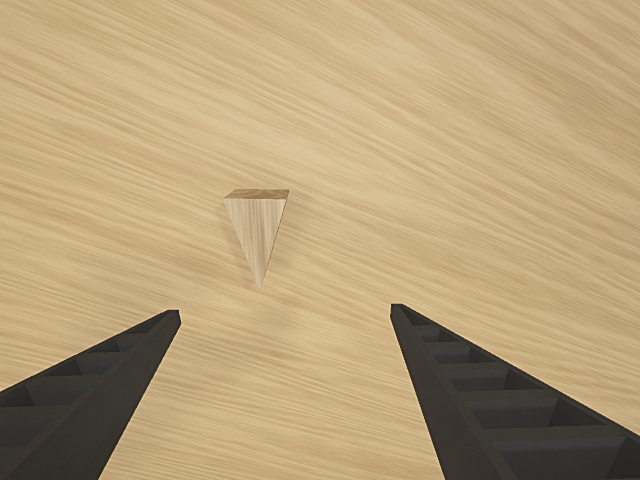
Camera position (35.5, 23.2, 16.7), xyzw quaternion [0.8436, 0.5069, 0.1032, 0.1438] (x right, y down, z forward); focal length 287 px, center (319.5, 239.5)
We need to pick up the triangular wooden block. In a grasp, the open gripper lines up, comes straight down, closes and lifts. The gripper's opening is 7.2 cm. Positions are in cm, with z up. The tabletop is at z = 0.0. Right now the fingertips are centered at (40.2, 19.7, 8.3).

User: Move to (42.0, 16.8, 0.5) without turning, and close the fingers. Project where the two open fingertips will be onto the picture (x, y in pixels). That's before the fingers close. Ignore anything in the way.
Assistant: (212, 283) and (327, 280)

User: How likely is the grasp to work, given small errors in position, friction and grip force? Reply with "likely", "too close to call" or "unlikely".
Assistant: too close to call
